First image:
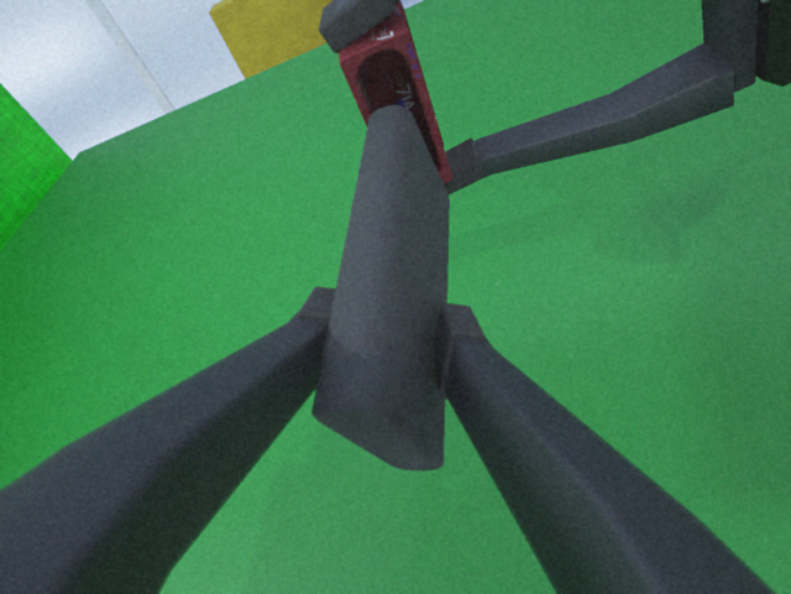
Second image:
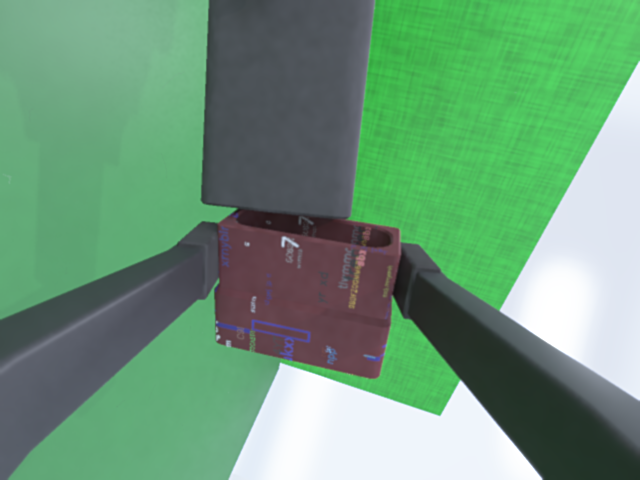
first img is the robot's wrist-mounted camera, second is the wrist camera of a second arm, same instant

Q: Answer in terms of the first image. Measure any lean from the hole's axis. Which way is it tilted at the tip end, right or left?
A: right
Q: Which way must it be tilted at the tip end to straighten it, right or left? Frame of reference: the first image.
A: left
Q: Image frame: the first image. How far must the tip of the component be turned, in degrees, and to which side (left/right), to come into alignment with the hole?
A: 14 degrees, left
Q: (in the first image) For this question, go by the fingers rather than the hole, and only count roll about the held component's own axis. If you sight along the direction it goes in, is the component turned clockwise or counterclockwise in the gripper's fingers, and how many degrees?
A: Counterclockwise, 30 degrees
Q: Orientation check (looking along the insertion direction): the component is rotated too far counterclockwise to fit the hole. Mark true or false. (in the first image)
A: True
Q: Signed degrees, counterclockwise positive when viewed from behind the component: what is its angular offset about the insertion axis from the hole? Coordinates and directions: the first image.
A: +5
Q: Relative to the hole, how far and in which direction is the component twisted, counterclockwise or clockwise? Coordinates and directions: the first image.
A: It's twisted 5° counterclockwise.
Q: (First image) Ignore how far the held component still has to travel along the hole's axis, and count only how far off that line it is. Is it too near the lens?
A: No
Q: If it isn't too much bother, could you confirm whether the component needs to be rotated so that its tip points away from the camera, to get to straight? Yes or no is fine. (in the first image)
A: Yes
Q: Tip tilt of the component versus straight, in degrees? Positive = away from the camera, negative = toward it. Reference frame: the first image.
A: -4°
